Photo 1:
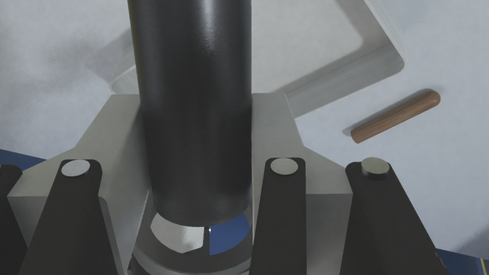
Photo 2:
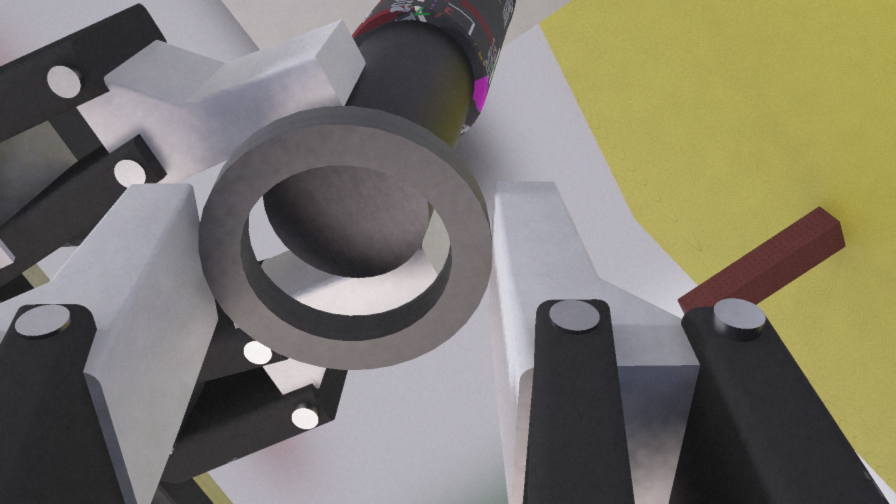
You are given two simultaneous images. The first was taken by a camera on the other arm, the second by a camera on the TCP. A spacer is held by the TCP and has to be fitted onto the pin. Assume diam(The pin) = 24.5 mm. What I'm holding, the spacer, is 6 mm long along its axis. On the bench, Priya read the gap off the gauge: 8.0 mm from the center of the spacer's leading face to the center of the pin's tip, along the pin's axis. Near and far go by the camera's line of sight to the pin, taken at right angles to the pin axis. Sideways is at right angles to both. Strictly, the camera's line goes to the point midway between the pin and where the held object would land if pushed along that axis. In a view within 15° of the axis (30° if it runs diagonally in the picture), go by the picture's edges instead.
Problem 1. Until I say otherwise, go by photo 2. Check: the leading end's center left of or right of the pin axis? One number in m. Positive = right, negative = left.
0.003
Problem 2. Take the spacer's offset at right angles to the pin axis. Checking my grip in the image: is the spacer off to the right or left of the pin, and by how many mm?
Right, 3 mm
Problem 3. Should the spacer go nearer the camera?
No
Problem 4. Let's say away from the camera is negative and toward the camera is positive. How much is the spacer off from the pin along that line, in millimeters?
+2 mm
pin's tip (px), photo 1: [202, 195]
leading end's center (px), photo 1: [201, 214]
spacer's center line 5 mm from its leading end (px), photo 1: [200, 227]
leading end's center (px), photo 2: [350, 235]
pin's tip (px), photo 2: [344, 207]
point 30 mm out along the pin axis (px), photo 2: [275, 333]
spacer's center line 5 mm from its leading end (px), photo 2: [347, 255]
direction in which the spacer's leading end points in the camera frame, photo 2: [-0.02, -0.55, 0.84]
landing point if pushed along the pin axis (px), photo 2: [364, 207]
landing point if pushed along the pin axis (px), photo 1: [199, 189]
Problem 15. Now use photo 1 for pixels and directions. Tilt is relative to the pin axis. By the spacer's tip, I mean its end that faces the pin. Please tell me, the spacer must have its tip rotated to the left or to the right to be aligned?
To the left.
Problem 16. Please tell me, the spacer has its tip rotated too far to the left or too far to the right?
Too far to the right.
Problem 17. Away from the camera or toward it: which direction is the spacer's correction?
Toward the camera.
